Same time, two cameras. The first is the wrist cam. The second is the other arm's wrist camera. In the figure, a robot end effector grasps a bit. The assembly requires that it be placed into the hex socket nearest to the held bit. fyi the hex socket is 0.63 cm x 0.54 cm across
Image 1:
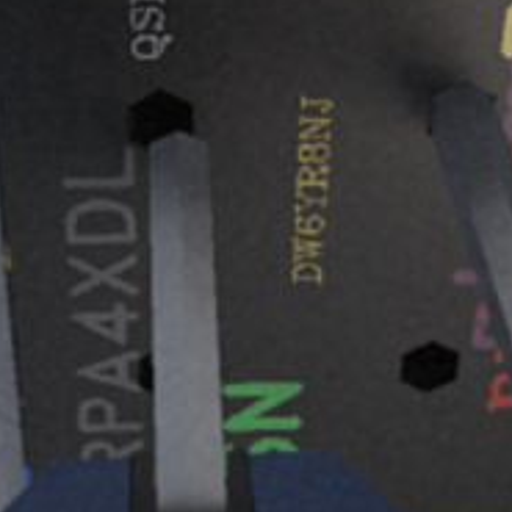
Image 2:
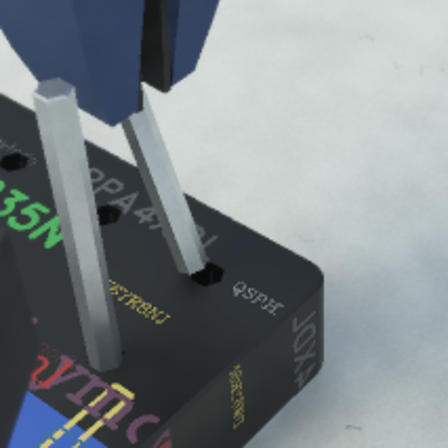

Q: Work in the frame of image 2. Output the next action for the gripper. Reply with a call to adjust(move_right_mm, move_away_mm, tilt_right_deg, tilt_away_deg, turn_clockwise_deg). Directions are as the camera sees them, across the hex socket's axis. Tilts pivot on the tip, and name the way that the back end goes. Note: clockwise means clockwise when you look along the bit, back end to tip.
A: adjust(2.3, -0.4, 13, -13, 1)
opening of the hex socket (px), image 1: (161, 123)
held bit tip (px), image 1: (178, 152)
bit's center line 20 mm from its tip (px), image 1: (185, 346)
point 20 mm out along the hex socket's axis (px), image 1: (163, 249)
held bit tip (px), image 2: (193, 267)
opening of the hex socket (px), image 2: (207, 274)
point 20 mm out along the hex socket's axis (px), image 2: (199, 187)
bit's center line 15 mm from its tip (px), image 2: (166, 194)
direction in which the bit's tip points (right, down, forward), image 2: [0.25, 0.82, 0.51]
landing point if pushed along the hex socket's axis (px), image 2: (194, 274)
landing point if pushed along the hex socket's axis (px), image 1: (178, 142)
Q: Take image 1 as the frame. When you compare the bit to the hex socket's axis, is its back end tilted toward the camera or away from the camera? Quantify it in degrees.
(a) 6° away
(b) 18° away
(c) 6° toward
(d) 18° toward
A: b
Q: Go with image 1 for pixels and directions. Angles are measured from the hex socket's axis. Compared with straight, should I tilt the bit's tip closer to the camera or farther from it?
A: Farther from the camera.
